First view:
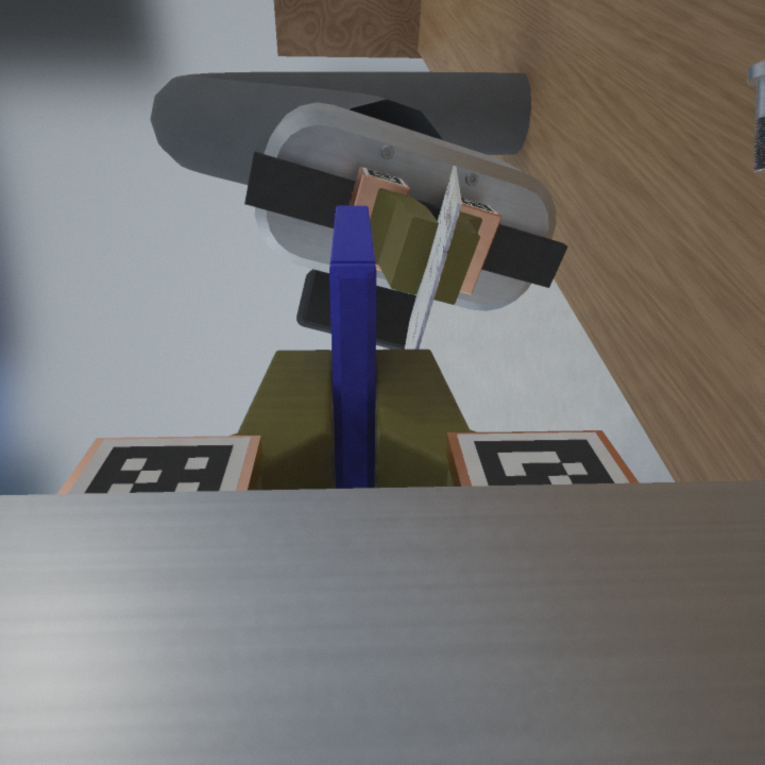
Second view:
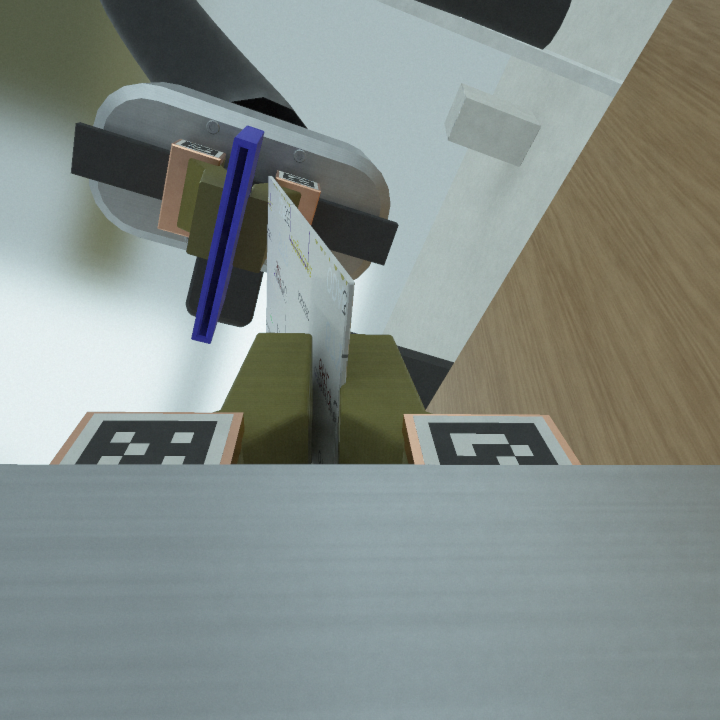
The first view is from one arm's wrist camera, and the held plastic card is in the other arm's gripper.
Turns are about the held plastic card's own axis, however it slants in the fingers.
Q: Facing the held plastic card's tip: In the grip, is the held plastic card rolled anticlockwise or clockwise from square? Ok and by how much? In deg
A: Anticlockwise, 3.0°
